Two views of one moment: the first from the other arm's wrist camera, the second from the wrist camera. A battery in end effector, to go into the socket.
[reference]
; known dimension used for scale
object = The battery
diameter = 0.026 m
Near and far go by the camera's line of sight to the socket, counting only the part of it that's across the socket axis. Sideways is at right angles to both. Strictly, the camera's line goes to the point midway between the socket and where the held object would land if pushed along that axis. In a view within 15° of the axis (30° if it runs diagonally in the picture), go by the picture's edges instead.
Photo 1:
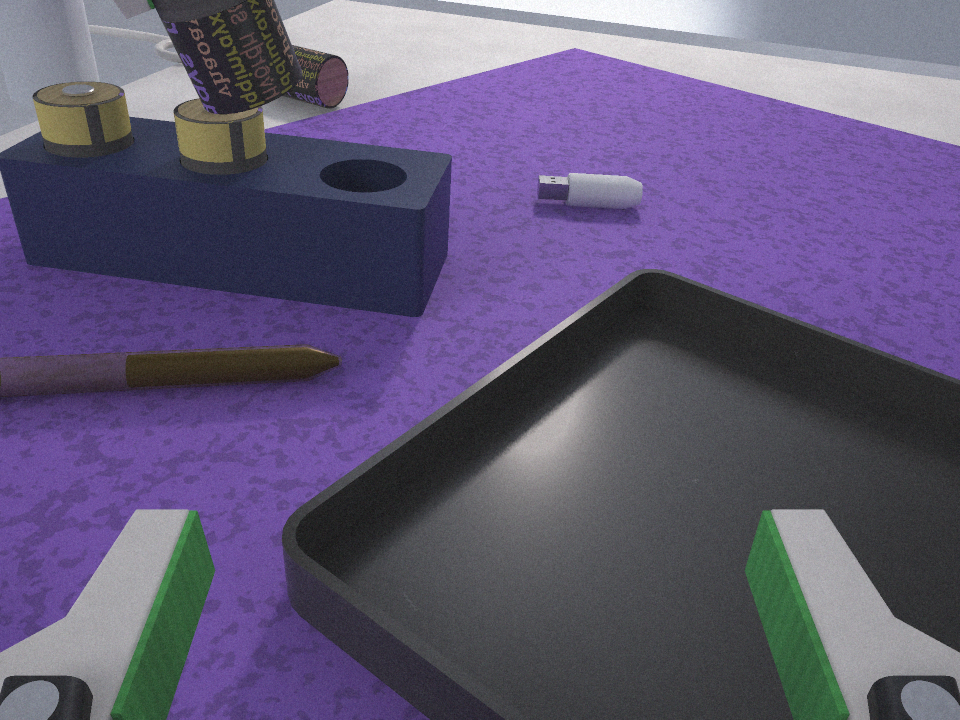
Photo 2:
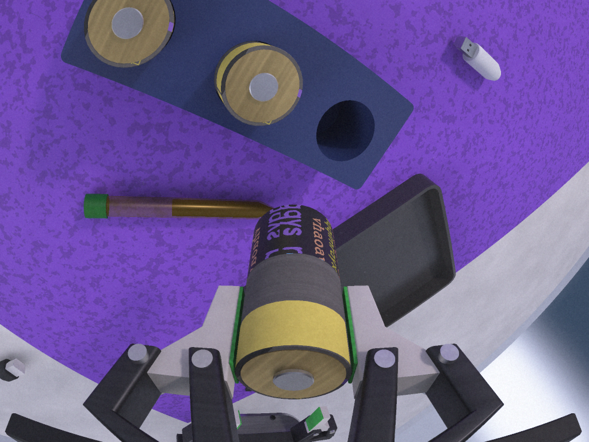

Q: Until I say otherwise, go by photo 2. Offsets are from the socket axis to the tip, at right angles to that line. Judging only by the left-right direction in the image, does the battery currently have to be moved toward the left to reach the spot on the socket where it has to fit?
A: No
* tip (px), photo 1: (253, 89)
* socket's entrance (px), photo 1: (363, 175)
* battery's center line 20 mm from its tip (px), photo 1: (218, 9)
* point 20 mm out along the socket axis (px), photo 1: (362, 110)
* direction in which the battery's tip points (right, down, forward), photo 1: [0.23, 0.71, 0.66]
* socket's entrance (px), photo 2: (346, 131)
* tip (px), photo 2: (293, 237)
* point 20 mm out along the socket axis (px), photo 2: (371, 150)
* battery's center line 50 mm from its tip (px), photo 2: (293, 377)
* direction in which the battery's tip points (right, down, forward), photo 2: [0.00, -0.59, 0.80]
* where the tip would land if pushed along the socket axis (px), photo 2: (266, 188)
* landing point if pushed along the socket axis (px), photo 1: (265, 215)
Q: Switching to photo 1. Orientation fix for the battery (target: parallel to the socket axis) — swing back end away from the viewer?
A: yes
